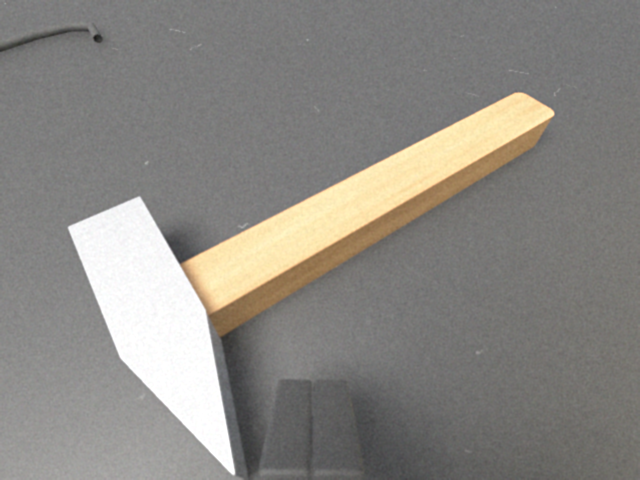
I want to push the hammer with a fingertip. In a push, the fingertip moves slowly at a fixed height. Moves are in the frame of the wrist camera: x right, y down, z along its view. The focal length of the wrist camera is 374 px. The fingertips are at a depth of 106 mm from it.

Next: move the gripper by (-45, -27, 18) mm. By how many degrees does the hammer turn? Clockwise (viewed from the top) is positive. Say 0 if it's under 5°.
23

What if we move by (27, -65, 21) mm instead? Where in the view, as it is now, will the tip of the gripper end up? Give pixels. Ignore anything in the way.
(394, 184)

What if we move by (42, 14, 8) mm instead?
(451, 437)

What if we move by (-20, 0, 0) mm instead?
(243, 404)
